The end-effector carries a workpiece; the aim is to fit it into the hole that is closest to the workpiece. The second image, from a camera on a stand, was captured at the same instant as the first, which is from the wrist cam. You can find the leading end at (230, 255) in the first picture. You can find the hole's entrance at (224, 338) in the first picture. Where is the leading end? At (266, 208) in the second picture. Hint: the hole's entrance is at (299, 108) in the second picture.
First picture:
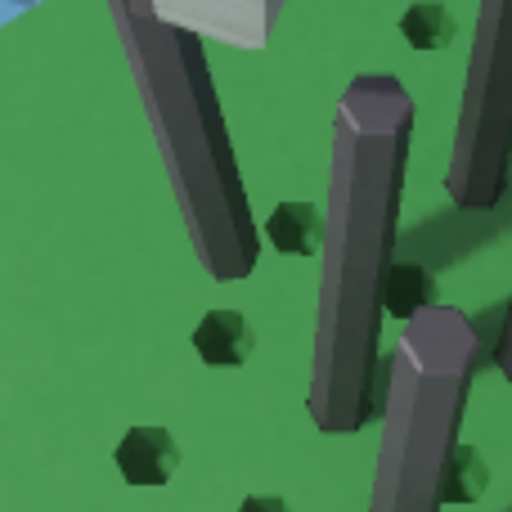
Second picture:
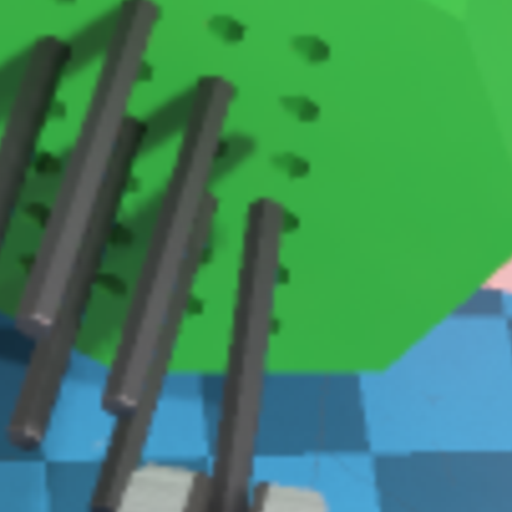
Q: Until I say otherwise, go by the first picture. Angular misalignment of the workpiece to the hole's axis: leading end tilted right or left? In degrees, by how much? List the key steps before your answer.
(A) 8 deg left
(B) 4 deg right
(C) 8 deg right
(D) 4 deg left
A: Leading end at (230, 255)
30 mm back along its center line: (162, 46)
If it were straight, that would be at (233, 41)
The difference has a component of 70.3 px left
At about 16.88 px/mm, that's 70.3 / 16.88 = 4.2 mm
Its tail end leans asin(4.2 / 30) = 8° that way, so its leading end points right
So: C
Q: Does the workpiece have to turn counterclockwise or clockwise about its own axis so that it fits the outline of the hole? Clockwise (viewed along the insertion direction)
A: Clockwise
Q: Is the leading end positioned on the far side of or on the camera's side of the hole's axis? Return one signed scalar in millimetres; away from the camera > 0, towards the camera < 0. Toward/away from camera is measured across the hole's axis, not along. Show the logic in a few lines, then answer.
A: The first picture: leading end at (230, 255), hole at (224, 338)
The second picture: leading end at (266, 208), hole at (299, 108)
Let g be the gap along the axis, d the offset away from the first picture's camera, and s the offset to the right in the first picture
s ≈ 0.3 mm
In the first picture it looks 5.7 mm out along the axis: 0.39 g + 0.92 d = 5.7
In the second picture it looks 12.0 mm out along the axis: 0.77 g + 0.53 d + 0.37 s = 12.0
Solving: g = 15.8 mm, d = -0.5 mm
So: -0.5
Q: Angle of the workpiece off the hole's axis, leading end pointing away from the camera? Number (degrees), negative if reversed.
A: 0
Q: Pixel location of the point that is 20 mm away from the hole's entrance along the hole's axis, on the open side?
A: (225, 224)
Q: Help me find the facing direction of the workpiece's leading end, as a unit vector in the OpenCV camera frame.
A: [0.12, 0.55, 0.83]
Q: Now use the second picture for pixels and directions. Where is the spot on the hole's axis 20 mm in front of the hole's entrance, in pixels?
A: (262, 238)
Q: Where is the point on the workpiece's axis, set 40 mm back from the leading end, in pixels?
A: (230, 486)
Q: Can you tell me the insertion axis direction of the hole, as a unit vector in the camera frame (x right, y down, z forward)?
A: [0.26, -0.70, 0.66]
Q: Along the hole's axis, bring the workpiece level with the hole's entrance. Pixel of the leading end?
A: (295, 106)
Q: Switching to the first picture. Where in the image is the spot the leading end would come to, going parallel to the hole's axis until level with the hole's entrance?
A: (229, 344)
